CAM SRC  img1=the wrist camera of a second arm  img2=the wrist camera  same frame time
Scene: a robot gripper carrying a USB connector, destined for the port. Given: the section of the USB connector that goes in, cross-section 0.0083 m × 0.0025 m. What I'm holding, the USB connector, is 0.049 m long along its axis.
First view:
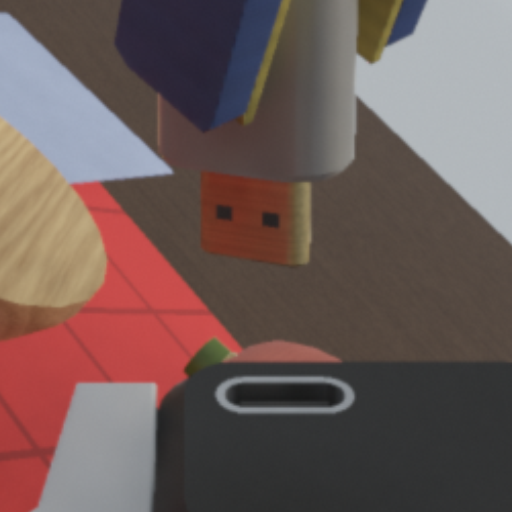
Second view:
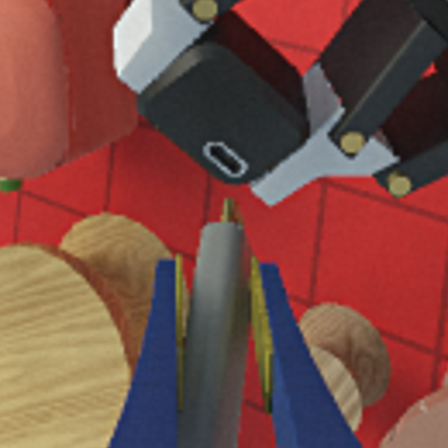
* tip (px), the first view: (254, 256)
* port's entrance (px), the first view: (284, 395)
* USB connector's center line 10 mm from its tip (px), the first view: (255, 120)
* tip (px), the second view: (234, 211)
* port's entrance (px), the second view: (225, 158)
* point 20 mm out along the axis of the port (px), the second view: (226, 238)
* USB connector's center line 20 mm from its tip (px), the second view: (220, 312)
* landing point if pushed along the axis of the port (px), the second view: (233, 166)
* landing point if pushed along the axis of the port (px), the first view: (251, 394)

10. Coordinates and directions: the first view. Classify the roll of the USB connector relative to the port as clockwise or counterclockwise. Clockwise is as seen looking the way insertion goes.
clockwise

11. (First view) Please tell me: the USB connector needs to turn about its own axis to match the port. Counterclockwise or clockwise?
counterclockwise

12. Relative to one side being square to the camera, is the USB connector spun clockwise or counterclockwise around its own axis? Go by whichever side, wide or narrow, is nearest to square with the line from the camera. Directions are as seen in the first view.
clockwise

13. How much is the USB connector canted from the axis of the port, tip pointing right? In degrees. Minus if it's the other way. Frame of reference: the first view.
0.8

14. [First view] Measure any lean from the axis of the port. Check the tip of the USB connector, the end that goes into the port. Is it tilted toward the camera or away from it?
Toward the camera

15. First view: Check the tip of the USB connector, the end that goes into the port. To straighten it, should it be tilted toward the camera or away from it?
Away from it

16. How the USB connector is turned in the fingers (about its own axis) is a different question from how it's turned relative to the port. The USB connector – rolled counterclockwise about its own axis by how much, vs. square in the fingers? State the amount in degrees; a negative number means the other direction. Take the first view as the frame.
18.9

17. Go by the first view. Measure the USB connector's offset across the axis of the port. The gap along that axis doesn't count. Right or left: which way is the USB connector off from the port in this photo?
It's off to the left.

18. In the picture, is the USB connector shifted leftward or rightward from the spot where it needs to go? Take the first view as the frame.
It's shifted leftward.

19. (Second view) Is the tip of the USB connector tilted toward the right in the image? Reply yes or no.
yes
